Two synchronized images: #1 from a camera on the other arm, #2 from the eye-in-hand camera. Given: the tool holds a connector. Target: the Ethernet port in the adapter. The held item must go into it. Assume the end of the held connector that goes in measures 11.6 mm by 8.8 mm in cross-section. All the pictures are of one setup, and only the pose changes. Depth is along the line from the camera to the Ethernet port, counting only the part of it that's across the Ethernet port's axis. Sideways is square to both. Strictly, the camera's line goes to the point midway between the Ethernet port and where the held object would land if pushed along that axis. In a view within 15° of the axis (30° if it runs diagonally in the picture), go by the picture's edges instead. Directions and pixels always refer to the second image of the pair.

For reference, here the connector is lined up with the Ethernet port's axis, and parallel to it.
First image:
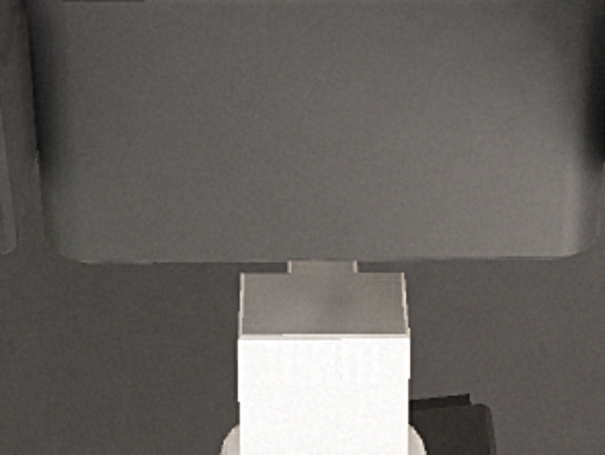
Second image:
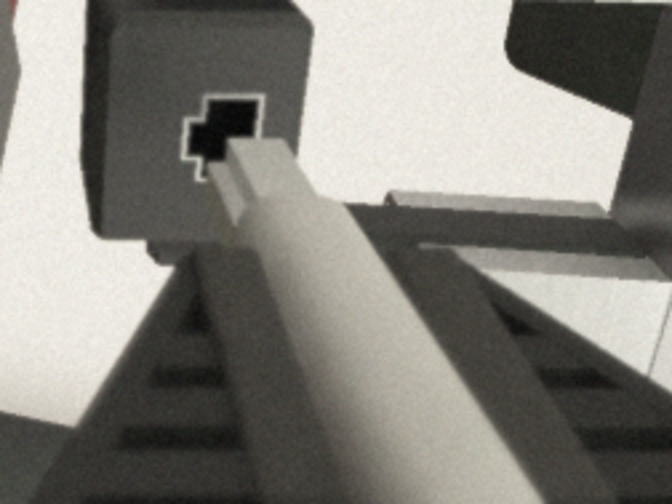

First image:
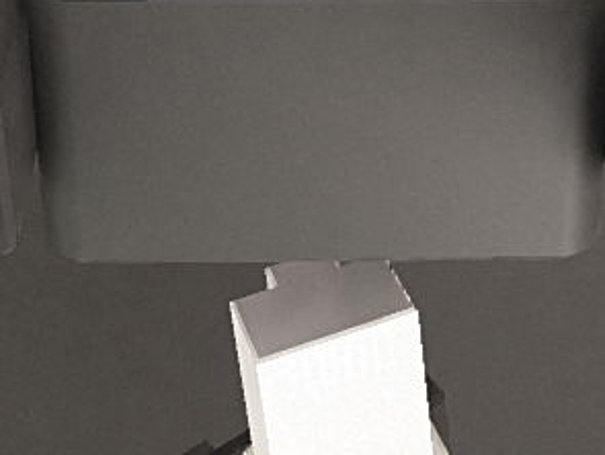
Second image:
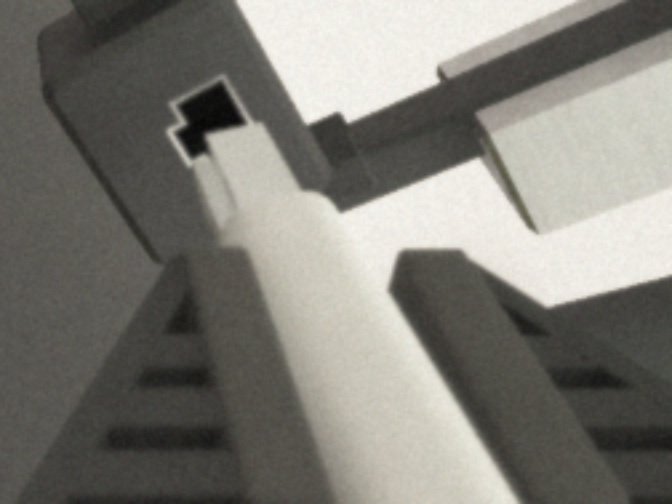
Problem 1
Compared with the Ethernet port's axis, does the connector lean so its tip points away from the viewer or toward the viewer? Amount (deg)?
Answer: 6° toward
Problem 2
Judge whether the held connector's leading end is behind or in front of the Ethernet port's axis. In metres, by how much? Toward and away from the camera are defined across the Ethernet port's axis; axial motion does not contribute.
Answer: 0.0001 m in front
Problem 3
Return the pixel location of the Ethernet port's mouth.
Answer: [219, 126]
